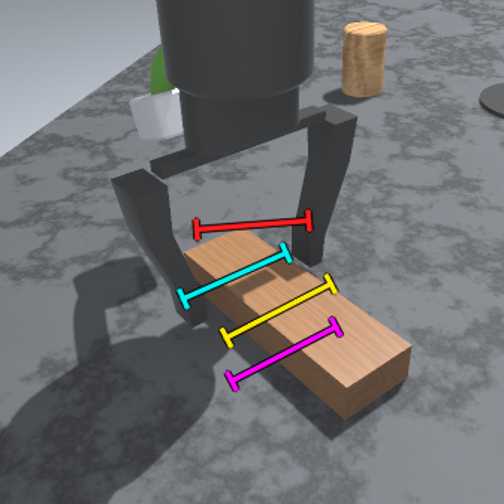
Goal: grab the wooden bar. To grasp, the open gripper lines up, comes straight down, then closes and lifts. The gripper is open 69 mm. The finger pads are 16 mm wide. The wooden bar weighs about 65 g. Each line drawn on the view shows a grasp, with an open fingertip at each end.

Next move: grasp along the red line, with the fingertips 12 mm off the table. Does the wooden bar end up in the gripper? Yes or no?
No
